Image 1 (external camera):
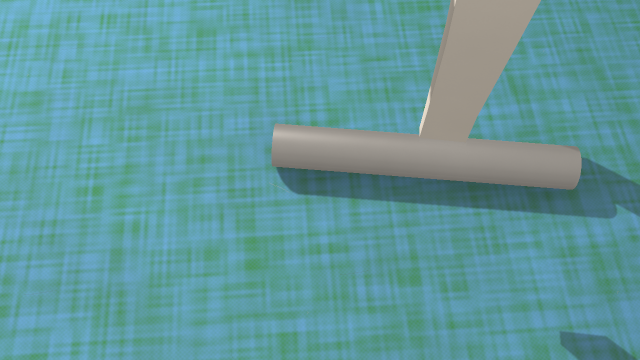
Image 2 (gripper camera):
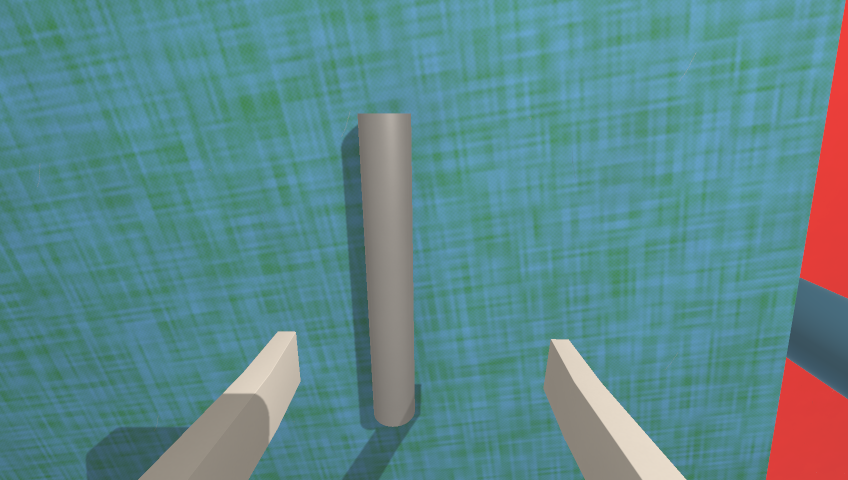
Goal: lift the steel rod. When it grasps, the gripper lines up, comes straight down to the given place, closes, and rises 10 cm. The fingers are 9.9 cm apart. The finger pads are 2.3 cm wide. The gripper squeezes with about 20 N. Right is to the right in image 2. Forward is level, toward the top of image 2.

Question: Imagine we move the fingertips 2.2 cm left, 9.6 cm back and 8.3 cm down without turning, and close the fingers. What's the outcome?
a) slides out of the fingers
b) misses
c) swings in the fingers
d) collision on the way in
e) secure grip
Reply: c

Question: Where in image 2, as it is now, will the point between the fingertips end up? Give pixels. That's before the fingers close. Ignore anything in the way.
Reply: (392, 404)

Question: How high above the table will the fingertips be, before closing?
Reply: 0.5 cm

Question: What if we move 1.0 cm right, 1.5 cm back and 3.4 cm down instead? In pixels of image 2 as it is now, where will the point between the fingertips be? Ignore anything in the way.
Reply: (444, 344)

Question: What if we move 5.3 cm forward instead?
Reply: (422, 233)
